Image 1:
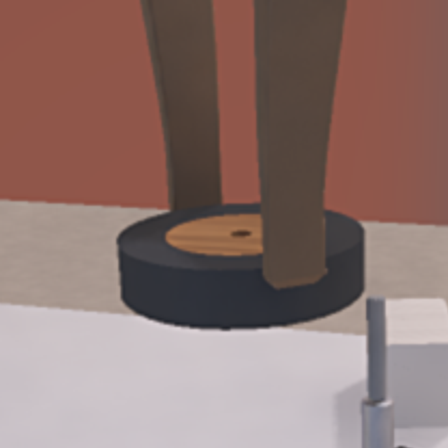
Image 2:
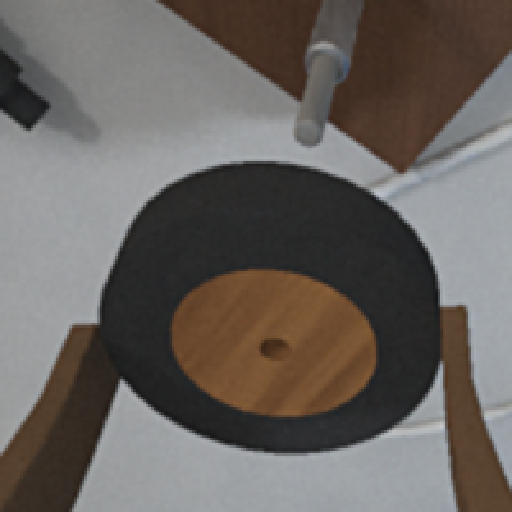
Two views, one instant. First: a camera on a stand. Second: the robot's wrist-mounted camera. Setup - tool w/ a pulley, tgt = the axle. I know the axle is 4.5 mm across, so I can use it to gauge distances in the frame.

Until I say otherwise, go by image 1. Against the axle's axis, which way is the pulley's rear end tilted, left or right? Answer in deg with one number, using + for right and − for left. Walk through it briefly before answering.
Leading end at (243, 291)
10 mm back along its center line: (241, 248)
If it were straight, that would be at (241, 248)
The difference has a component of 0.1 px right
At about 4.46 px/mm, that's 0.1 / 4.46 = 0.0 mm
Its rear end leans asin(0.0 / 10) = 0° that way
So: 0
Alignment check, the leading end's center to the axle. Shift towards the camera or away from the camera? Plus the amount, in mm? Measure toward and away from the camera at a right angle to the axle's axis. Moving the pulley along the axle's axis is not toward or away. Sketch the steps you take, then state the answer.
Image 1: leading end at (243, 291), axle at (376, 297)
Image 2: leading end at (284, 297), axle at (307, 135)
Let g be the gap along the axis, d the offset away from image 1's camera, and s the offset to the right in image 1
s ≈ -30.2 mm
In image 1 it looks 1.7 mm out along the axis: 0.96 g + 0.27 d + 0.01 s = 1.7
In image 2 it looks 3.5 mm across the axis (right is positive): -1.0 d + 0.01 s = 3.5
Solving: g = 3.2 mm, d = -3.8 mm
So: Away, 3.8 mm
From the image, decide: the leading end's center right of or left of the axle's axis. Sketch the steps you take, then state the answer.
Leading end at (243, 291), axle at (376, 297)
Gap along the axis ≈ 3.2 mm
Pushed straight on, it lands at (244, 305)
Its miss has a component of 132.2 px left
Scale that way ≈ 4.37 px/mm
Offset = 132.2 / 4.37 = 30.3 mm
So: Left
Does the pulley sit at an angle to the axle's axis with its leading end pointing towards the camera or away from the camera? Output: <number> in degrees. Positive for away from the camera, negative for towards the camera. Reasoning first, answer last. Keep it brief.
If it were straight, the pulley would be seen about 75° from end-on
It's seen about 73° from end-on
Its rear end leans 75 - 73 = 2° towards the camera, so its leading end points away from the camera
So: +2
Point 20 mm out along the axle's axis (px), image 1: (375, 210)
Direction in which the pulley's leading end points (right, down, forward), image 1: [0.03, 0.92, 0.39]
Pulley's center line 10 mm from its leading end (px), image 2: (278, 336)
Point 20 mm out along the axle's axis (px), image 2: (287, 207)
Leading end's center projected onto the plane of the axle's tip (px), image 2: (287, 286)
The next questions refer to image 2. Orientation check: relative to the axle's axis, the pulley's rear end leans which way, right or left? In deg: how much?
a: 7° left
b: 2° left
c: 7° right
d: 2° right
d
